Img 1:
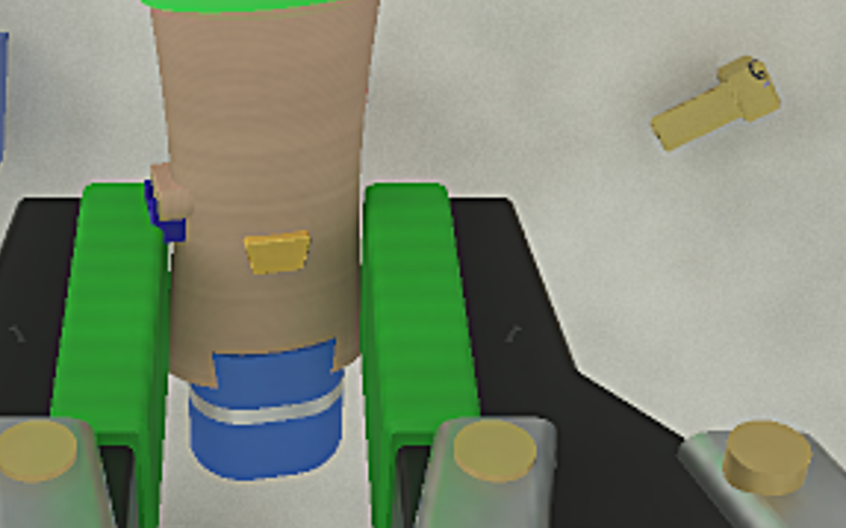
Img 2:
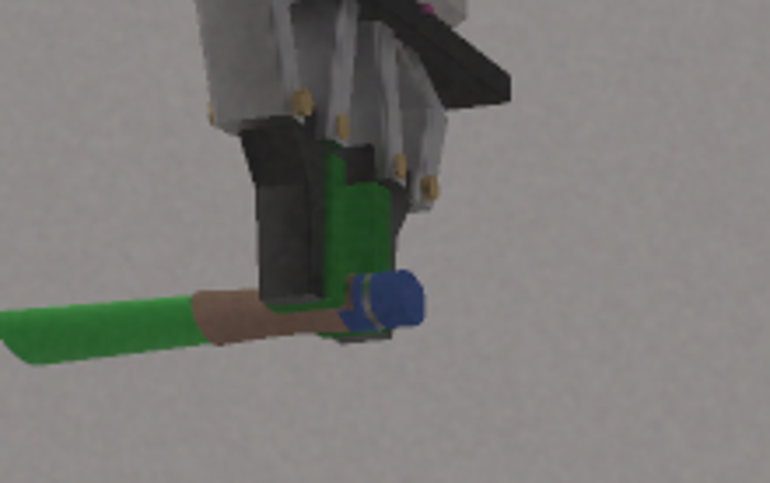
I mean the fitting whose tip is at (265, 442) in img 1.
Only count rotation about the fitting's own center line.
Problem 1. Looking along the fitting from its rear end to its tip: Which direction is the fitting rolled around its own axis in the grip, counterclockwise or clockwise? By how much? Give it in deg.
12° counterclockwise

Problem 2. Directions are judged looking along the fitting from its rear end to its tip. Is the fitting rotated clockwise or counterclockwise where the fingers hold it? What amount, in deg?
12° counterclockwise
